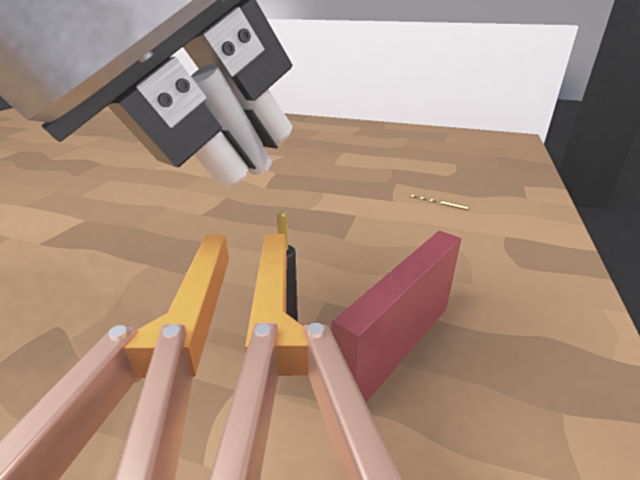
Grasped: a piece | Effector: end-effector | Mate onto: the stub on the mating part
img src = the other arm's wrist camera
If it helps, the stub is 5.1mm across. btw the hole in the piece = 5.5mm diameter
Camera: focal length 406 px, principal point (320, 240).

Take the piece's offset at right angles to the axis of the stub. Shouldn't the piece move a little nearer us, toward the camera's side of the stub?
No
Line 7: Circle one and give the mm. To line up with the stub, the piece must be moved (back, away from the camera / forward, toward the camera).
Back, away from the camera, 6.9 mm
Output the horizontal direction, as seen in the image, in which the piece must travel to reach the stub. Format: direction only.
right
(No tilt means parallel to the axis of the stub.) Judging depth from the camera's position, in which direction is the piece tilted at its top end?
Toward the camera's position
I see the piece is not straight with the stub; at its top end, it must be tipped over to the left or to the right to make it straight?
It must be tipped to the right.
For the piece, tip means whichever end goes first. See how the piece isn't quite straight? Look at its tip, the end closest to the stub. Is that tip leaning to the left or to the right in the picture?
Right
